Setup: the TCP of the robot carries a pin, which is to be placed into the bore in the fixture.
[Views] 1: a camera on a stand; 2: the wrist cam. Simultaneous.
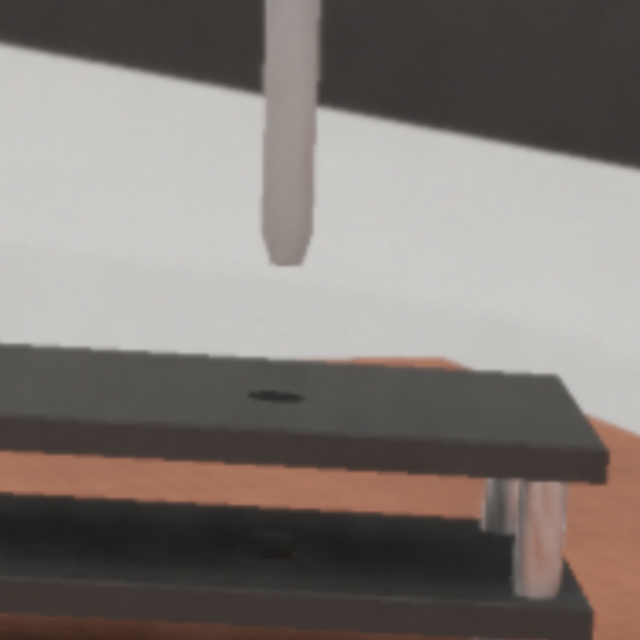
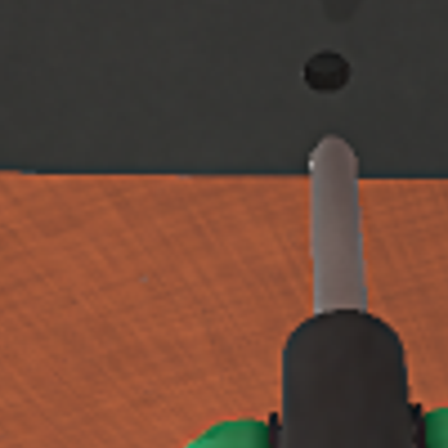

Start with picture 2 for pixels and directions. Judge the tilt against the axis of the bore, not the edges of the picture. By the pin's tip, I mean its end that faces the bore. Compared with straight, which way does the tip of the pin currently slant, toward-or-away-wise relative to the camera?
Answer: Away from the camera
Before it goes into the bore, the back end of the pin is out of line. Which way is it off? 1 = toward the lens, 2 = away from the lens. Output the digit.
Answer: 1
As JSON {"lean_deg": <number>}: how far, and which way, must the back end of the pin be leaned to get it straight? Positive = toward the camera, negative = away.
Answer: {"lean_deg": -13}
